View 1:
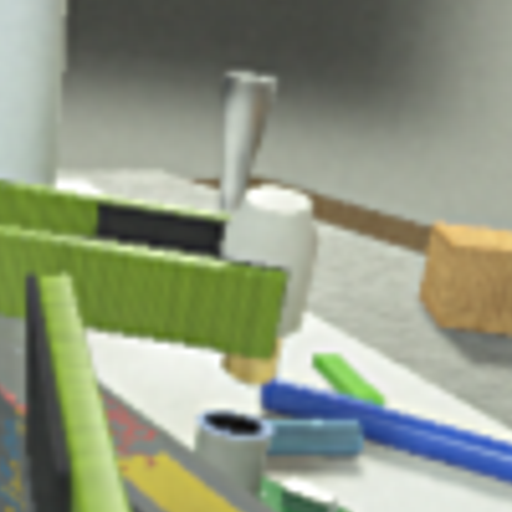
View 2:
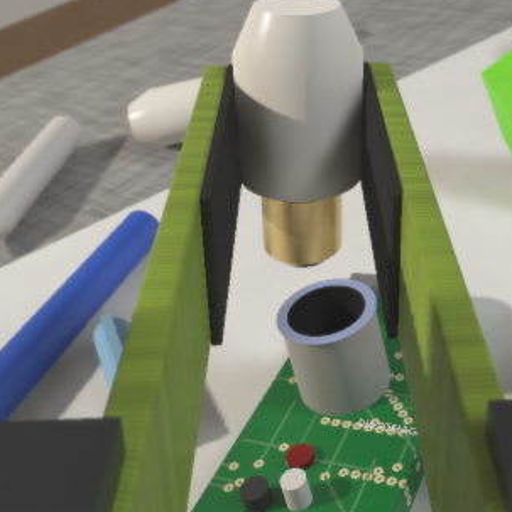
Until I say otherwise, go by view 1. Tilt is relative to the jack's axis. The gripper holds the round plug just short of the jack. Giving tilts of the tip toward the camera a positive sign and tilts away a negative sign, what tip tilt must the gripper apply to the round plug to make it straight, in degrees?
+11.7°

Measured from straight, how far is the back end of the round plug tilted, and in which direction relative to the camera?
11.7°, toward the camera

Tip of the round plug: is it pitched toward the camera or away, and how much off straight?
Away, 11.7°

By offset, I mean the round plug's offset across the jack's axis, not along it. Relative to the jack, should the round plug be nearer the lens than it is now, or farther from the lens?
Nearer

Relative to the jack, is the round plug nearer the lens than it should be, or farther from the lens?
Farther

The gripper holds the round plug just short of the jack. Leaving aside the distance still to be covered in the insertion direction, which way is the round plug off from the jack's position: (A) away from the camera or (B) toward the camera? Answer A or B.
A

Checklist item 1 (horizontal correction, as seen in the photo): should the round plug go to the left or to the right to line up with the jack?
Left

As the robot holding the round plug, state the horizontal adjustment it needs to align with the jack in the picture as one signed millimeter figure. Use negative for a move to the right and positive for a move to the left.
+1.2 mm

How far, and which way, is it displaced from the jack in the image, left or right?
1.2 mm right
